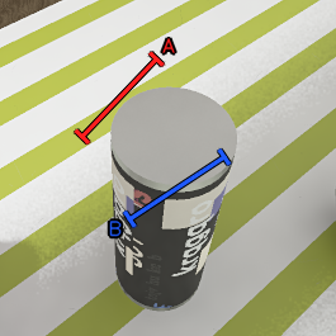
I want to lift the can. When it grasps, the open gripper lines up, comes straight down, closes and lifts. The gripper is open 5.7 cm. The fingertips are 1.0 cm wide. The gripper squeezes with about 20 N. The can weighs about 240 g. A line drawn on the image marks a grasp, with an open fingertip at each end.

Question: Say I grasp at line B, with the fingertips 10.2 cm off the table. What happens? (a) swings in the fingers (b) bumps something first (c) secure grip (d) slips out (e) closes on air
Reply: c
